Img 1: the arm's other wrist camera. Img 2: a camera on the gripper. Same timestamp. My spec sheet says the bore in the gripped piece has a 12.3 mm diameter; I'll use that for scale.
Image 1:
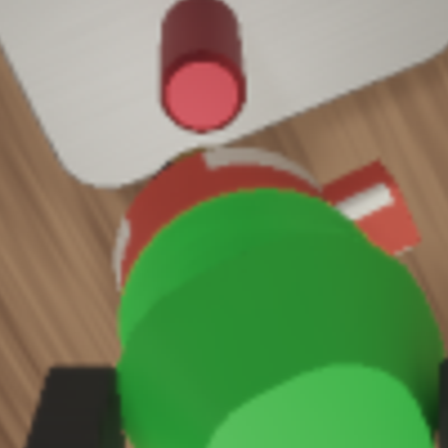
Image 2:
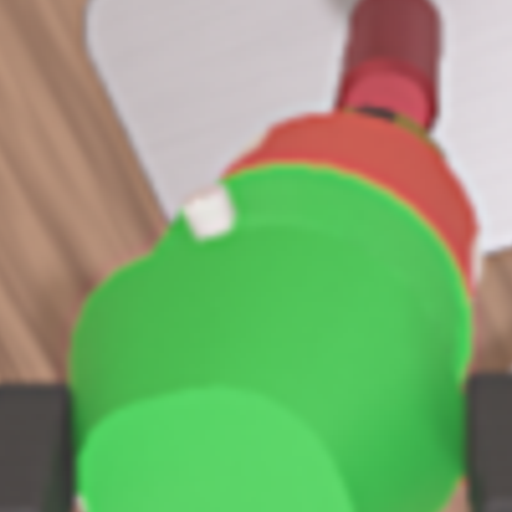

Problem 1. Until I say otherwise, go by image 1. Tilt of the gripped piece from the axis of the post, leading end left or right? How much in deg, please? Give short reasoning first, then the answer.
Leading end at (209, 207)
50 mm back along its center line: (303, 427)
If it were straight, that would be at (219, 437)
The difference has a component of 84.2 px right
At about 11.31 px/mm, that's 84.2 / 11.31 = 7.4 mm
Its rear end leans asin(7.4 / 50) = 9° that way, so its leading end points left
Final answer: 9° left
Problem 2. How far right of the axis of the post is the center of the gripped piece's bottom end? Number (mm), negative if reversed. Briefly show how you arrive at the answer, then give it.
Leading end at (209, 207), post at (202, 95)
Gap along the axis ≈ 28.2 mm
Pushed straight on, it lands at (205, 123)
Its miss has a component of 1.7 px right
Scale that way ≈ 7.43 px/mm
Offset = 1.7 / 7.43 = 0.2 mm
Final answer: 0.2
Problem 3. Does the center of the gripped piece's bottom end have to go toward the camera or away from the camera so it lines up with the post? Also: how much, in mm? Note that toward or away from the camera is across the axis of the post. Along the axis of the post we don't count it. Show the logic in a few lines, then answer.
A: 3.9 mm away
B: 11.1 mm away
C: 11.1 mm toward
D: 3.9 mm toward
Image 1: leading end at (209, 207), post at (202, 95)
Image 2: leading end at (372, 181), post at (386, 111)
Let g be the gap along the axis, d the offset away from image 1's camera, and s the offset to the right in image 1
s ≈ 0.2 mm
In image 1 it looks 13.2 mm out along the axis: 0.34 g + 0.94 d = 13.2
In image 2 it looks 6.9 mm out along the axis: 0.37 g - 0.92 d + 0.09 s = 6.9
Solving: g = 28.2 mm, d = 3.9 mm
Final answer: D
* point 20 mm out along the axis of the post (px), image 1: (204, 150)
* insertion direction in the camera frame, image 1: [-0.05, -0.36, 0.93]
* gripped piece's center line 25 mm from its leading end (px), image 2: (315, 299)
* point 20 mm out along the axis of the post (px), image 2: (378, 184)
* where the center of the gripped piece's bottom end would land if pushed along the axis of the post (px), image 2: (384, 79)
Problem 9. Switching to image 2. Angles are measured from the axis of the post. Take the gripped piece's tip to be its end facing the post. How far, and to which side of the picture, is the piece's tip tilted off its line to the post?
8° to the right
